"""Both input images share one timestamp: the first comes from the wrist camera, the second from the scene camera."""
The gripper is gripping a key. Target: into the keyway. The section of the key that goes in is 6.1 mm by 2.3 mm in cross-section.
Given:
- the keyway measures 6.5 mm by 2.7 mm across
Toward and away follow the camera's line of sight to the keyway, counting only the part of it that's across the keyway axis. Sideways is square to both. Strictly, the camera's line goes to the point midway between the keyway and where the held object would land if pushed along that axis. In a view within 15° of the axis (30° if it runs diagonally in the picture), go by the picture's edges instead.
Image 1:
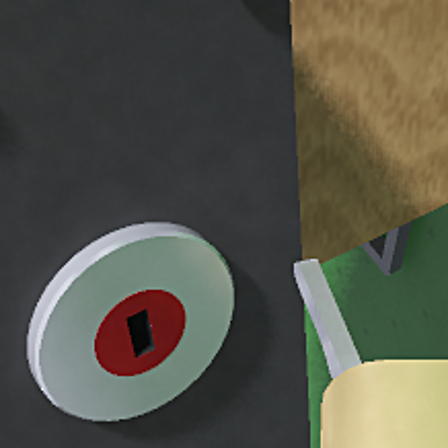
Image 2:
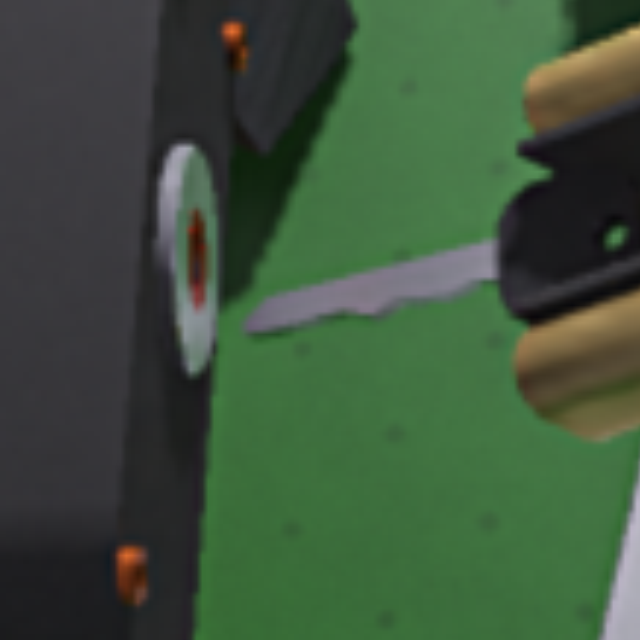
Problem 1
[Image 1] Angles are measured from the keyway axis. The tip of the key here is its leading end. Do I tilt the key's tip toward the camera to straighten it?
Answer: Yes.
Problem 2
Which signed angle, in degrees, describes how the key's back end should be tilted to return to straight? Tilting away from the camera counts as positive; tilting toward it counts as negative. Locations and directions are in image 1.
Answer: +12°
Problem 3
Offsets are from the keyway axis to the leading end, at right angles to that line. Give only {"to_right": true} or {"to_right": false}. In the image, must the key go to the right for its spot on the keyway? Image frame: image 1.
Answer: {"to_right": false}
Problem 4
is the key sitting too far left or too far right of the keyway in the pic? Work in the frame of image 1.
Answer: too far right
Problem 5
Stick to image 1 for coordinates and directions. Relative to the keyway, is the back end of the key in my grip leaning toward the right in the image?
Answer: No
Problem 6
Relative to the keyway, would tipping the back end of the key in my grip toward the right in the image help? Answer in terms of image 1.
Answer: Yes
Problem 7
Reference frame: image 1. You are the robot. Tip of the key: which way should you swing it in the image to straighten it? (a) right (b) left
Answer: b
